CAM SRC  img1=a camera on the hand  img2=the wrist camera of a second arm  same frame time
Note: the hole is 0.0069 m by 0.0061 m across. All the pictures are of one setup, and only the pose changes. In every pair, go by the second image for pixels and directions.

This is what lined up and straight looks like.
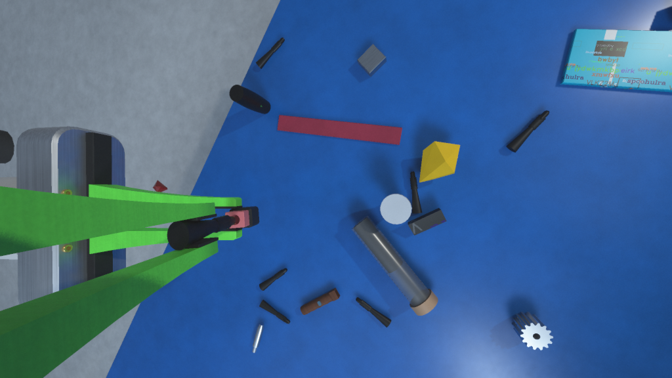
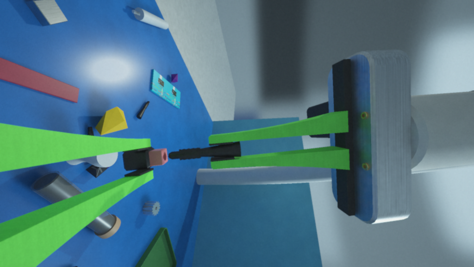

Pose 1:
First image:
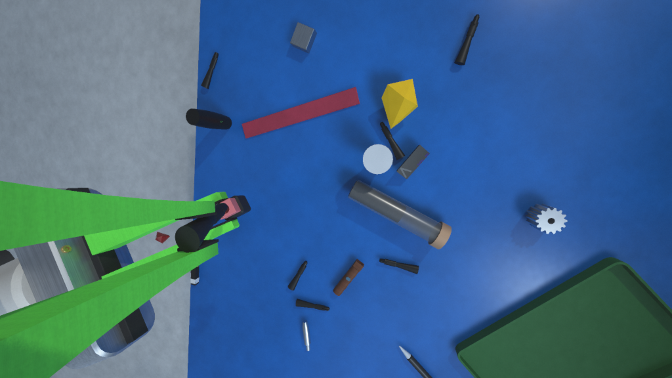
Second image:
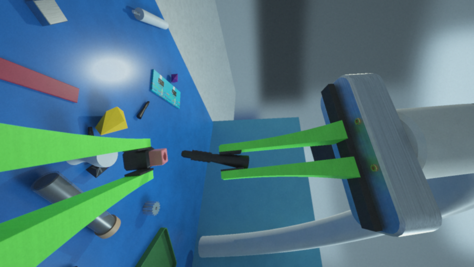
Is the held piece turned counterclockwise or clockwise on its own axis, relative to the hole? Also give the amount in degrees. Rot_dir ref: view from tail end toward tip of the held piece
clockwise, 14 deg
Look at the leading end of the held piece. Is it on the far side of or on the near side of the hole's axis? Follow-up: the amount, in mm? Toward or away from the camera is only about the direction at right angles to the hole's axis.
far side, 5 mm
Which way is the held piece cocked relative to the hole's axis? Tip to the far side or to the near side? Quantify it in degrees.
near side, 5 deg

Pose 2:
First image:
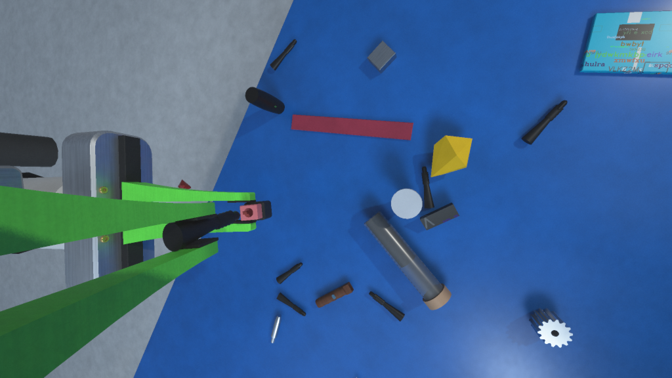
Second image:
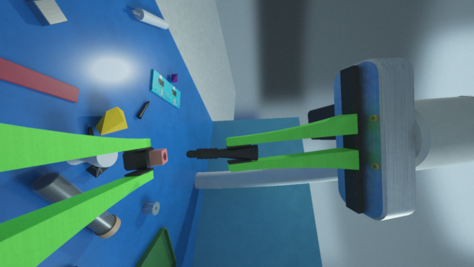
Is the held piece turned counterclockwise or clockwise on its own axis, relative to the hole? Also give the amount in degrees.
clockwise, 1 deg
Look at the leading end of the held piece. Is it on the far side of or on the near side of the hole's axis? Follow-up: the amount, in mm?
0 mm
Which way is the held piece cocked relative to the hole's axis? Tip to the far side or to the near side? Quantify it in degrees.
far side, 1 deg
